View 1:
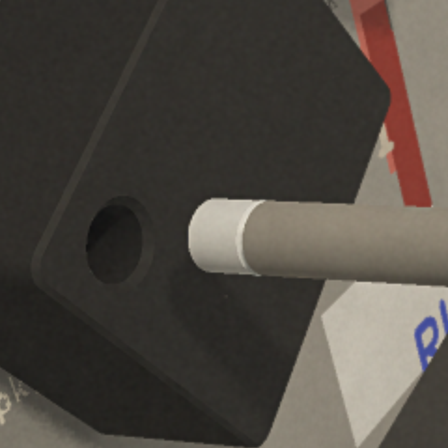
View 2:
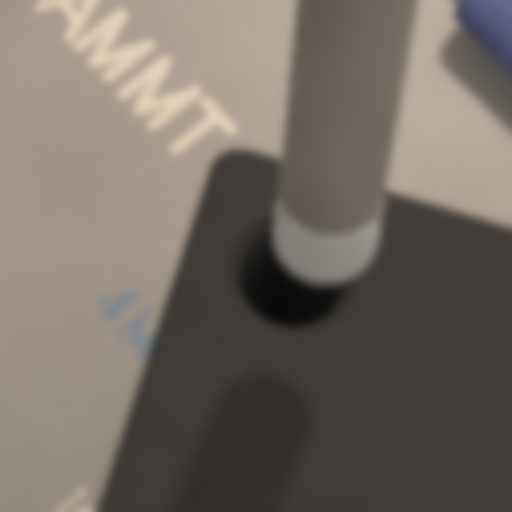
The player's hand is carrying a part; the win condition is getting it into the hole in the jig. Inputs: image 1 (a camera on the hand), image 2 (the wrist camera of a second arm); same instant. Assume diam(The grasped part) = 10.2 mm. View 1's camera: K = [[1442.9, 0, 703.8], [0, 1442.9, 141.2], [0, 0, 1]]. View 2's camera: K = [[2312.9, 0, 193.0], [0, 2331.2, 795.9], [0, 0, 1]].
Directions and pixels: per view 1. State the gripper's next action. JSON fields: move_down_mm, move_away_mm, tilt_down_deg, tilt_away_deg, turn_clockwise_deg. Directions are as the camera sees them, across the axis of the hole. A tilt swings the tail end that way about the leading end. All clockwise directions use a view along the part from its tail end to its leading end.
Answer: {"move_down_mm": 1.8, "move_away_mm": -2.9, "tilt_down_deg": -1, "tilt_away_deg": 3, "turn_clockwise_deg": 0}
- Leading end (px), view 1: x=208, y=235
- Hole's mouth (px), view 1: x=121, y=244
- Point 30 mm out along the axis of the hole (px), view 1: x=304, y=252
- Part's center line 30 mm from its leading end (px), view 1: x=390, y=244
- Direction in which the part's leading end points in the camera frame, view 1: [-0.93, -0.02, 0.37]
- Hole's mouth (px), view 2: x=292, y=273
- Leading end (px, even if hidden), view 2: x=324, y=241
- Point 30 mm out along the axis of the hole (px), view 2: x=316, y=128
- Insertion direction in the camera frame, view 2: [-0.03, 0.23, 0.97]
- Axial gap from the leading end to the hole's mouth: 12.2 mm
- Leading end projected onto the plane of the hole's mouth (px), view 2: x=314, y=295
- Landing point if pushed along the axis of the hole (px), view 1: x=136, y=232
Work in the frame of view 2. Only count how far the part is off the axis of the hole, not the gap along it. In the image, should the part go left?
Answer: Yes
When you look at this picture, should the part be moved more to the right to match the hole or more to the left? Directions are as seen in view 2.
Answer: left
